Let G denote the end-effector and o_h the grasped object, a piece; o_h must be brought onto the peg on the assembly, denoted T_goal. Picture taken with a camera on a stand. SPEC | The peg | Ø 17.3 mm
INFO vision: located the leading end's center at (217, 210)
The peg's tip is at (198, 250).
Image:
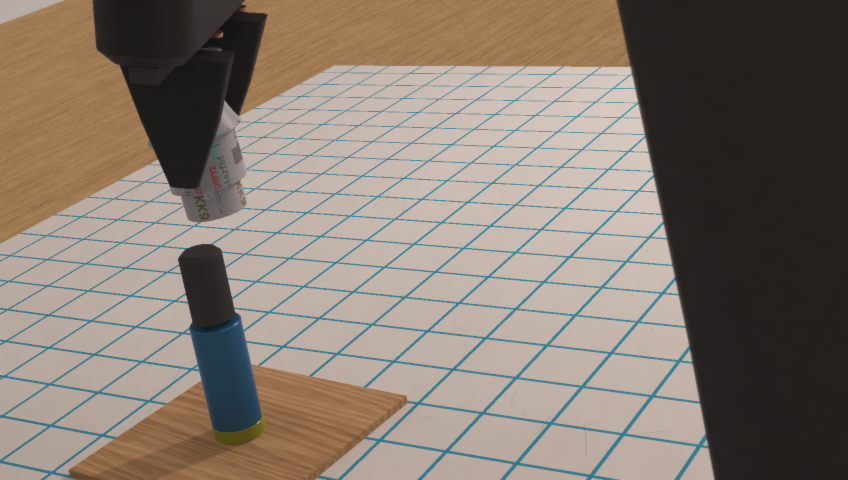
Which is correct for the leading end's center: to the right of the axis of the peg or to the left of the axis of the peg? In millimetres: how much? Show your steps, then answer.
Leading end at (217, 210), peg at (198, 250)
Gap along the axis ≈ 19.2 mm
Pushed straight on, it lands at (227, 257)
Its miss has a component of 26.9 px to the right
Scale that way ≈ 2.62 px/mm
Offset = 26.9 / 2.62 = 10.3 mm
Final answer: right, 10.3 mm

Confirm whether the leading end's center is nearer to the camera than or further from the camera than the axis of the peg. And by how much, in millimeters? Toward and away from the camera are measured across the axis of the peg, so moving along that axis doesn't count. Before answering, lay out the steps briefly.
Leading end at (217, 210), peg at (198, 250)
Gap along the axis ≈ 19.2 mm
Pushed straight on, it lands at (227, 257)
Its miss has a component of 12.8 px nearer to the camera
Scale that way ≈ 0.91 px/mm
Offset = 12.8 / 0.91 = 14.1 mm
Final answer: nearer, 14.1 mm
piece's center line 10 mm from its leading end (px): (210, 185)
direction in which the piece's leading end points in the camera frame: [0.22, 0.92, 0.33]
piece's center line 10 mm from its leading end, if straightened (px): (212, 185)
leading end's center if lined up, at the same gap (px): (188, 204)
